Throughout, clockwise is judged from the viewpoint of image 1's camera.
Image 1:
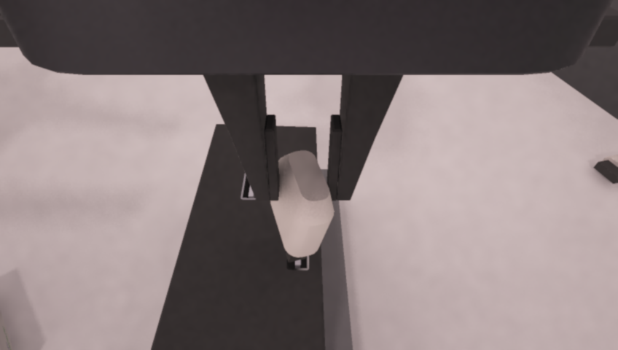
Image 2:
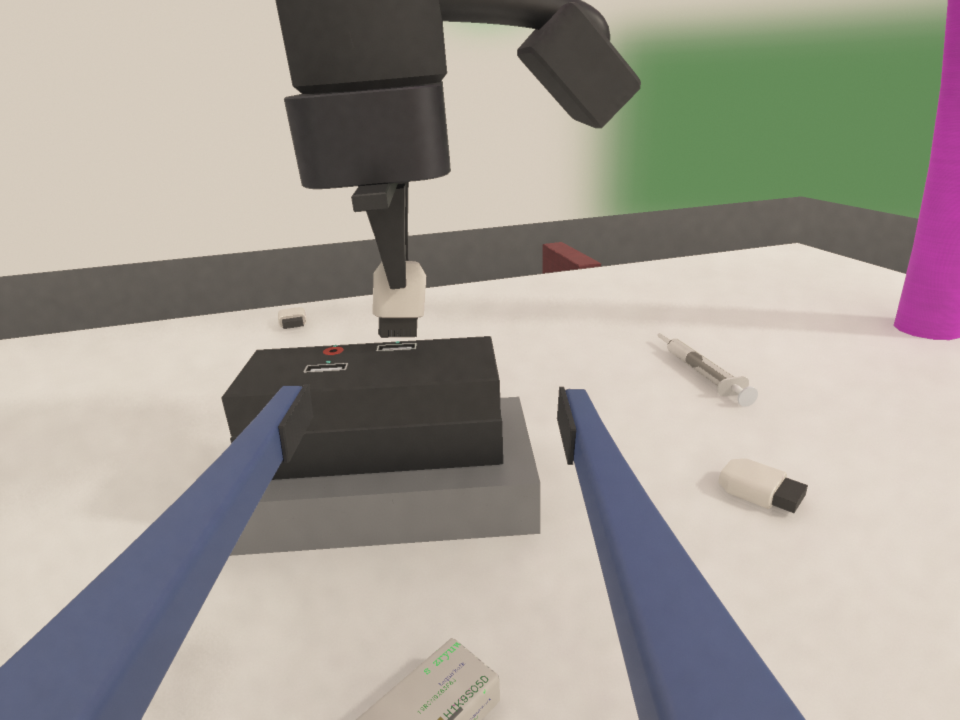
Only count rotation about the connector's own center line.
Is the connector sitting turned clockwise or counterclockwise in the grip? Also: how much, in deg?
18° counterclockwise

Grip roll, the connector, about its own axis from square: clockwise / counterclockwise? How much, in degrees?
18° counterclockwise
